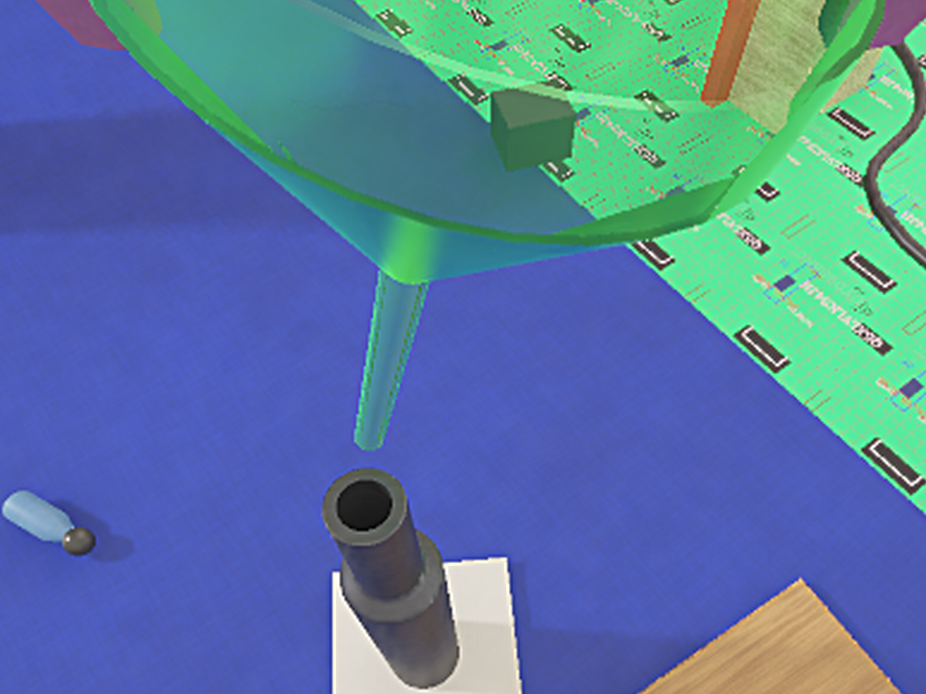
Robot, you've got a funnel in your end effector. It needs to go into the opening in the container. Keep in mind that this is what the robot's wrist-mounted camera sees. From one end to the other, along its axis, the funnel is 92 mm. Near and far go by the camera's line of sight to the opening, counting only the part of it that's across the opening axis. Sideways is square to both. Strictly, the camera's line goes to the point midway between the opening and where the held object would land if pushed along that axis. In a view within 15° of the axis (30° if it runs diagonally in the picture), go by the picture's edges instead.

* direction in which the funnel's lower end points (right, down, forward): [-0.25, 0.41, 0.87]
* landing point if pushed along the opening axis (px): (371, 445)
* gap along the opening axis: 3 mm
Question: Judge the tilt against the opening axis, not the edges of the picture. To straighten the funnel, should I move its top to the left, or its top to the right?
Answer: Top to the left
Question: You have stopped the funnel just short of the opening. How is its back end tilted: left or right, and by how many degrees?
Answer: Right, 14°
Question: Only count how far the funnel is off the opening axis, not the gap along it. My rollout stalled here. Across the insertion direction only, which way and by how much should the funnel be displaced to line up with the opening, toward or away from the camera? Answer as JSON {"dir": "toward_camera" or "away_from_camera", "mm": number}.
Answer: {"dir": "toward_camera", "mm": 11}
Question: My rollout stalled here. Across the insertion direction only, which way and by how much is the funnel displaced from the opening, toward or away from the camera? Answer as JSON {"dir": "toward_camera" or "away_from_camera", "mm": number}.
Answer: {"dir": "away_from_camera", "mm": 11}
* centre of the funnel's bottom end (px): (369, 438)
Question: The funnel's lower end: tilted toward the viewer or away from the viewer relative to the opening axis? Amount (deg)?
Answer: 6 degrees away
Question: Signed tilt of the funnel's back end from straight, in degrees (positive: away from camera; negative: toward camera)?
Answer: -6°
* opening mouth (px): (364, 505)
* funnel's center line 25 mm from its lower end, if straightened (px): (343, 357)
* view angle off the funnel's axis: 29 degrees
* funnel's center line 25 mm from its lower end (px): (386, 360)
